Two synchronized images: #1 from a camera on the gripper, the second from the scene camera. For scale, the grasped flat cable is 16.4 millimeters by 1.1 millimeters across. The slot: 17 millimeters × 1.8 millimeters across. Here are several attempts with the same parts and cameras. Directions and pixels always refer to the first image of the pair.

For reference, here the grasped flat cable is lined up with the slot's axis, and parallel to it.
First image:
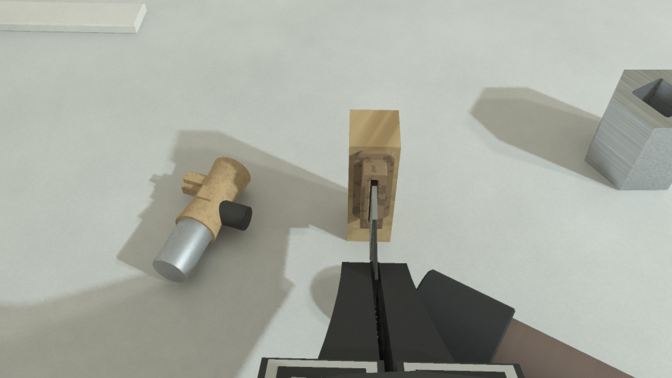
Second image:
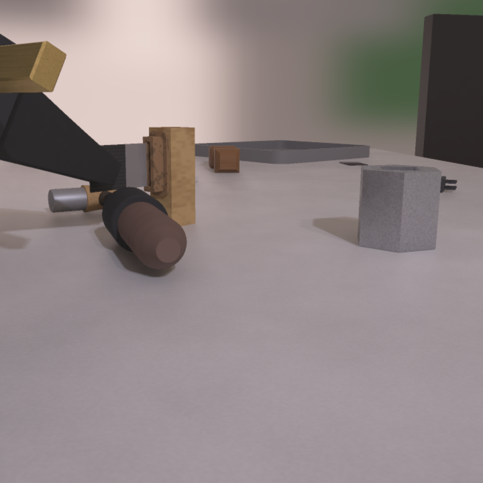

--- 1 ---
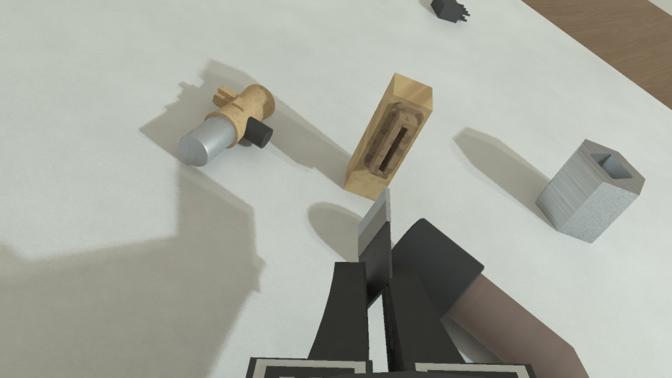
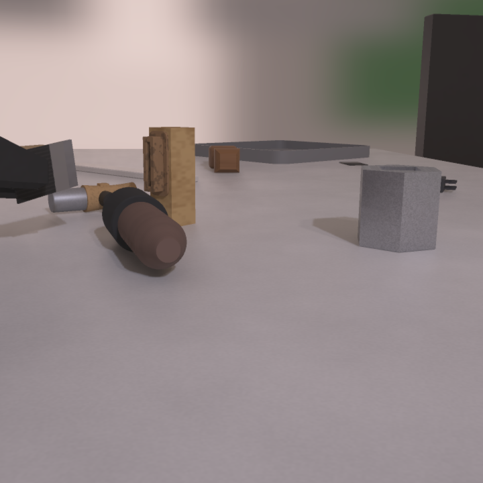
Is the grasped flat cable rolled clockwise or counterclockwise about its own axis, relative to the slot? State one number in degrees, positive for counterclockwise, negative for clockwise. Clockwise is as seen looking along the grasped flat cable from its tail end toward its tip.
-1
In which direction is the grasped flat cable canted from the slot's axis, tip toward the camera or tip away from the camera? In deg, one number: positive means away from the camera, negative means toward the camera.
-10
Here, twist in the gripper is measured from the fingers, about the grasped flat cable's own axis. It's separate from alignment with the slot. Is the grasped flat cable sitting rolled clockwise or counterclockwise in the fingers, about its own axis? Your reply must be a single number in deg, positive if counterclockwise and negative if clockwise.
-22

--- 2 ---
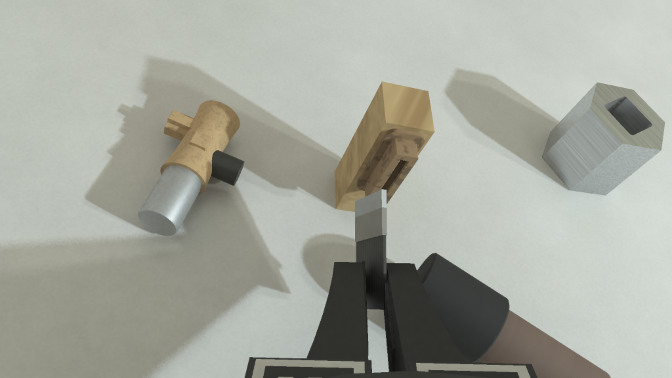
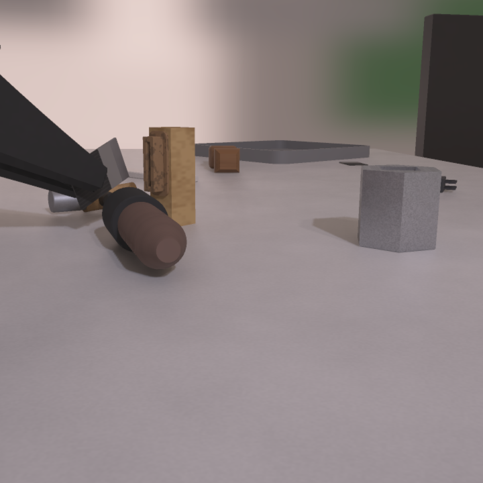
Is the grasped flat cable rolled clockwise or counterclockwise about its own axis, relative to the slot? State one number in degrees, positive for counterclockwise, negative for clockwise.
-1
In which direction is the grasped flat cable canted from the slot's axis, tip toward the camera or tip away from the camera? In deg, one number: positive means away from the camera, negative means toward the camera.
-23
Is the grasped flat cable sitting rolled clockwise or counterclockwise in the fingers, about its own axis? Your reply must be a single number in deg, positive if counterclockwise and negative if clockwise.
-20

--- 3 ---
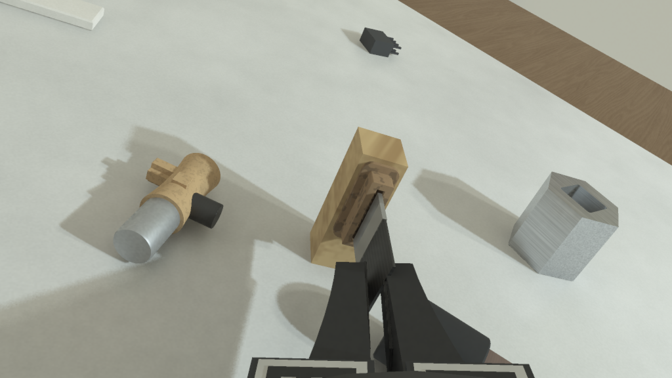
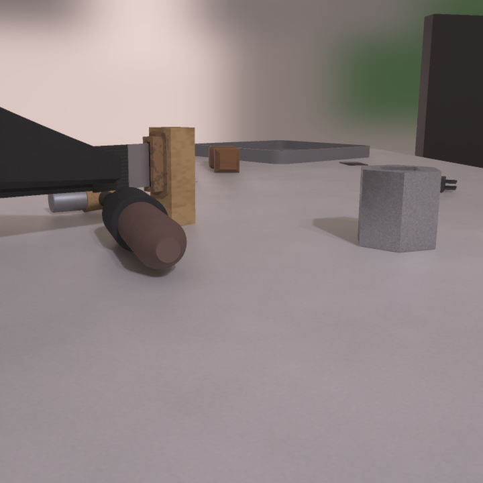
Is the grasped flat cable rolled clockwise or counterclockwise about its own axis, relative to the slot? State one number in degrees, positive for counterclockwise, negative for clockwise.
0
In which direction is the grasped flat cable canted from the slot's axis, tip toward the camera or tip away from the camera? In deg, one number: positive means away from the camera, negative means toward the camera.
0
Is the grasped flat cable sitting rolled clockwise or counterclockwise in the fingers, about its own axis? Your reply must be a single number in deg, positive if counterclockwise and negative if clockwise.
-21

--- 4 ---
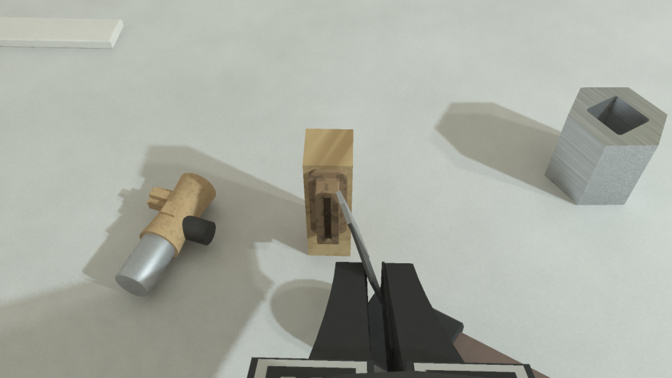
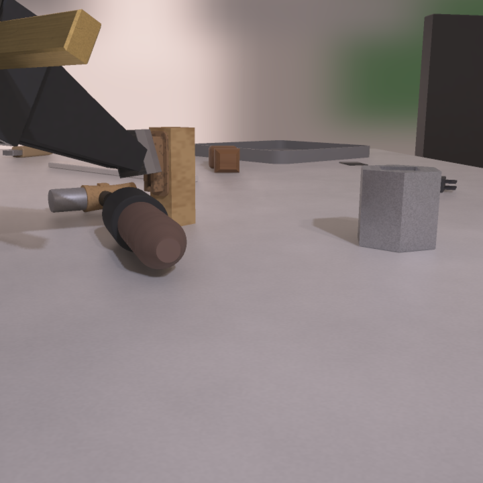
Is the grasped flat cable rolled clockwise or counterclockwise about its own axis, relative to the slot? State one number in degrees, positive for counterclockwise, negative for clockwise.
17
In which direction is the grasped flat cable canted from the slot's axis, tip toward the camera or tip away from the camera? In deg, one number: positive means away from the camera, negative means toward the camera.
1
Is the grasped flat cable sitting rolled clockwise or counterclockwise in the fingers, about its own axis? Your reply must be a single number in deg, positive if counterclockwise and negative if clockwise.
17

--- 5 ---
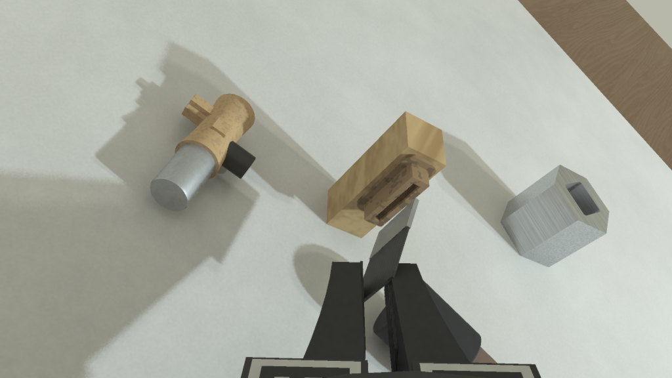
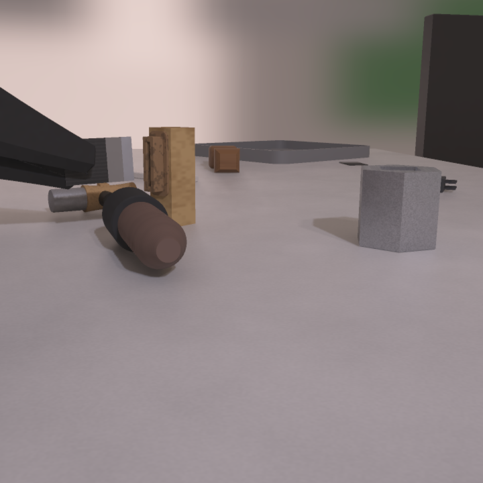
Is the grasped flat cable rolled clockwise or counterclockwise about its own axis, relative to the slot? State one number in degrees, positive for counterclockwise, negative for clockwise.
3
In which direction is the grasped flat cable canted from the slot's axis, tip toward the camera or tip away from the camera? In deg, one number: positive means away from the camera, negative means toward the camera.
10
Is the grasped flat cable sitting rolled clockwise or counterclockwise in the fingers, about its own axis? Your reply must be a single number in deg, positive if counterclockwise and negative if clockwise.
-31
